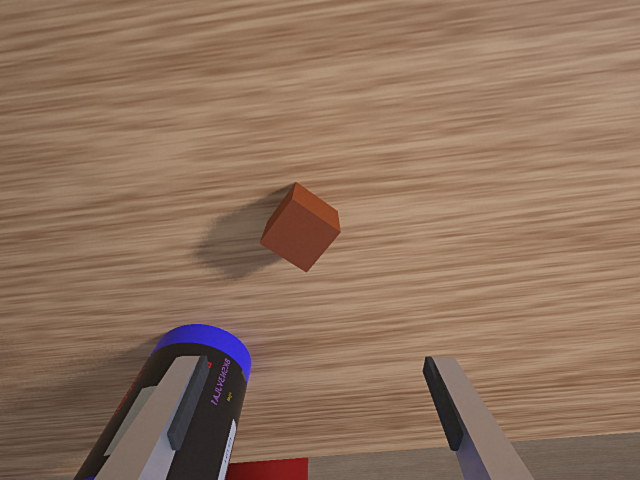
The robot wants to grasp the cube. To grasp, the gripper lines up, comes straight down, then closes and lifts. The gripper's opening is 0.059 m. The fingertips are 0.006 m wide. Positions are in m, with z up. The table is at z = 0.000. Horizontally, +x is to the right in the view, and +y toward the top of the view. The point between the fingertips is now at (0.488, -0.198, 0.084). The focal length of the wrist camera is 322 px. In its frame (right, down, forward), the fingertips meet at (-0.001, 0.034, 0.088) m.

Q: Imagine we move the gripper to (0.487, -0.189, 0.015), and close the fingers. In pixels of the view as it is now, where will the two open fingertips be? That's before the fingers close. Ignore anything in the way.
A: (249, 229) and (378, 230)

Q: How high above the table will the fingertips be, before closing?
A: 0.015 m

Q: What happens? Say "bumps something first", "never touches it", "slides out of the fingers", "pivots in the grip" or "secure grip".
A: secure grip
